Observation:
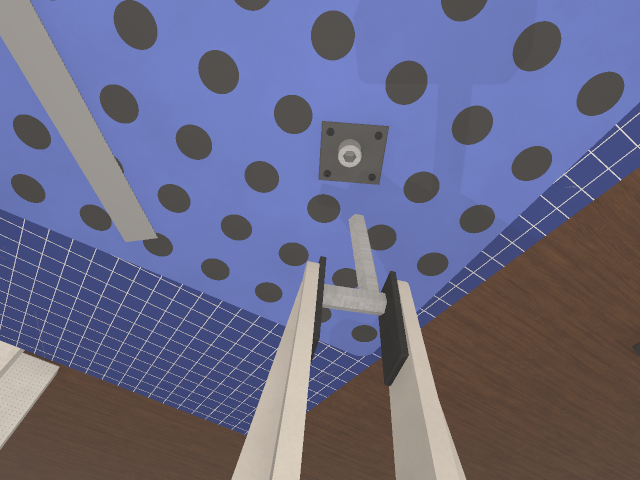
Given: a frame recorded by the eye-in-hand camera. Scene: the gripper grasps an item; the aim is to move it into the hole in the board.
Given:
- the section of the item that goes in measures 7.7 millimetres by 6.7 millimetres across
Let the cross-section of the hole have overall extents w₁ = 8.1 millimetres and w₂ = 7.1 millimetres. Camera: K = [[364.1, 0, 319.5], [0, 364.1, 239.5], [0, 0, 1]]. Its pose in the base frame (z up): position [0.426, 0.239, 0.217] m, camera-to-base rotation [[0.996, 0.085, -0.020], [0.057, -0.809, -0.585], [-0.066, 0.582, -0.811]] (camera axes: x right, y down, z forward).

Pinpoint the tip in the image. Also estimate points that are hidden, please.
(356,220)

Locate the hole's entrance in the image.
(349,156)

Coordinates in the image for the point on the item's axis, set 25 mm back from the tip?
(363,255)

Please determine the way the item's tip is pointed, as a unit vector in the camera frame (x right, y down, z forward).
[-0.01, -0.58, 0.81]

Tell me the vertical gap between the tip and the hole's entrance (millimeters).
68.2 mm

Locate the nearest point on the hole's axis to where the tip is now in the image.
(349,218)

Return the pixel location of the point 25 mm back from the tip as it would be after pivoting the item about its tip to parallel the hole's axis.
(357,255)

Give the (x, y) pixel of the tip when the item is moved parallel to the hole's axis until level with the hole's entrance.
(355,158)

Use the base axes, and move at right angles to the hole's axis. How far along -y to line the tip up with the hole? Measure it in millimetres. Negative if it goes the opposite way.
-0.8

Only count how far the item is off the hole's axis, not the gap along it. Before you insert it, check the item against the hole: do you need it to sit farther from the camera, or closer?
Closer

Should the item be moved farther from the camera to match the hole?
No

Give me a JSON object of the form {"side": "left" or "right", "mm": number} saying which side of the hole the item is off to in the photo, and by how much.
{"side": "right", "mm": 3.1}

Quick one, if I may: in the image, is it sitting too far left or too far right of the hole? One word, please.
right

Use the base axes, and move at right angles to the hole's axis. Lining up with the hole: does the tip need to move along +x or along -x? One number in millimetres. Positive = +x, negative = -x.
-3.2

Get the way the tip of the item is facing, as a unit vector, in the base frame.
[-0.08, 0.00, -1.00]

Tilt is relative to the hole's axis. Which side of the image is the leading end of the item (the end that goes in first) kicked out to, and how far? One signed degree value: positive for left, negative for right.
4.6°

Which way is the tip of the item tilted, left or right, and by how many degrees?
Left, 4.6 degrees

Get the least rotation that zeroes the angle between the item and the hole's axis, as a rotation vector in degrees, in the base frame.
[0, -5, 0]

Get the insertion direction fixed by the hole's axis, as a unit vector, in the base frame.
[0.00, 0.00, -1.00]

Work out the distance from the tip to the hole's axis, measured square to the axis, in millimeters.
3.3 mm
